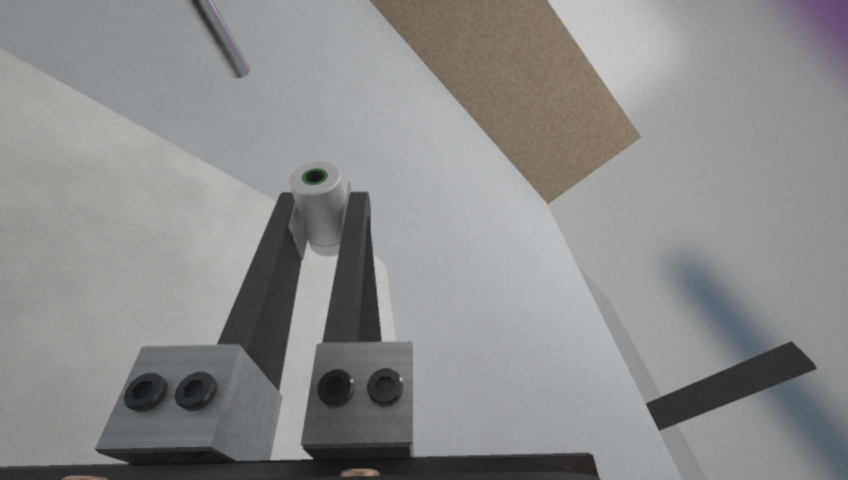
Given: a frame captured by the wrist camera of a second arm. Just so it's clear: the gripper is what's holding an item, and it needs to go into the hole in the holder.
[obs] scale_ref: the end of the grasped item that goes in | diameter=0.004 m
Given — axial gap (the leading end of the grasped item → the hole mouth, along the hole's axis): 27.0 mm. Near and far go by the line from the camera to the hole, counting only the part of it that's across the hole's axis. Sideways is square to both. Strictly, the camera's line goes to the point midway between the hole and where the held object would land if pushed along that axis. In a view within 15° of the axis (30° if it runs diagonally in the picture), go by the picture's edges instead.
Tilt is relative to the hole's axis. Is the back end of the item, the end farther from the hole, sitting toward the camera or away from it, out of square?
Toward the camera
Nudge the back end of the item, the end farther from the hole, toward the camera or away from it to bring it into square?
Away from it
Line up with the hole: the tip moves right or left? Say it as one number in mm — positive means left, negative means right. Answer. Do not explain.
-8.2
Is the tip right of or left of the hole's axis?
Left
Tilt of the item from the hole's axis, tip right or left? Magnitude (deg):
10° right
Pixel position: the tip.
[241, 74]
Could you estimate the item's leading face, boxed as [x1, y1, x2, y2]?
[234, 69, 248, 79]
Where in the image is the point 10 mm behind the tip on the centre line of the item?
[210, 21]
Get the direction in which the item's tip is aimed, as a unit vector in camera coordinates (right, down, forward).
[0.11, 0.50, 0.86]
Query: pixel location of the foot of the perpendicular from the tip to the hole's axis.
[286, 67]
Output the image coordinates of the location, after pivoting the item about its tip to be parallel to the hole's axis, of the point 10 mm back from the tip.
[220, 15]
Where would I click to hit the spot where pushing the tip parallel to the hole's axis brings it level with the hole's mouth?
[280, 183]
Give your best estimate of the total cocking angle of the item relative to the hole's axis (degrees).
12
